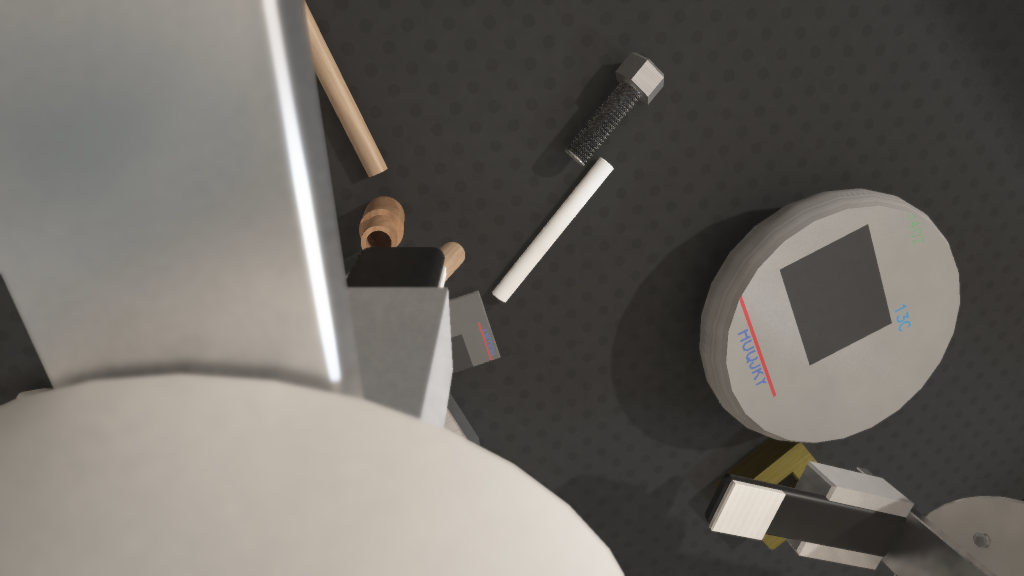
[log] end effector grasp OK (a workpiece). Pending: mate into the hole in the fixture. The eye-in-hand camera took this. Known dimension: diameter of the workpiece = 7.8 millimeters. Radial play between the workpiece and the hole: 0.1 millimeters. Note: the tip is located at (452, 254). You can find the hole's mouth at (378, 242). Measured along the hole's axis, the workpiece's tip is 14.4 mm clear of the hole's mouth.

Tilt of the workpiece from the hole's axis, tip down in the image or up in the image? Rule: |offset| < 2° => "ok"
ok
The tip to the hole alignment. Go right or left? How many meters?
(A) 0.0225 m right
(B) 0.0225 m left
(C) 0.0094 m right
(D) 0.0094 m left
B
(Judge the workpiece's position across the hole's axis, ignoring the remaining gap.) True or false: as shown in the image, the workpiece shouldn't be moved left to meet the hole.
False
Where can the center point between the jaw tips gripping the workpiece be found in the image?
(407, 293)
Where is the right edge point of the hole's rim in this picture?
(391, 242)
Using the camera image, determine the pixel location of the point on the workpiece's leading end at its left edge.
(440, 253)
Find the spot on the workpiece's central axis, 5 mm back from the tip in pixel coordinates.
(448, 258)
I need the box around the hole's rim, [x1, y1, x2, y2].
[365, 230, 391, 255]
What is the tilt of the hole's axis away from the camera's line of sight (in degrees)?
14°
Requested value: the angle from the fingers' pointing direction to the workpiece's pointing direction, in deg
13°
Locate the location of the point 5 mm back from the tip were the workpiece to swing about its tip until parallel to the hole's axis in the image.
(453, 258)
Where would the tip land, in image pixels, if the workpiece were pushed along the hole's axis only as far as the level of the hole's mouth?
(449, 242)
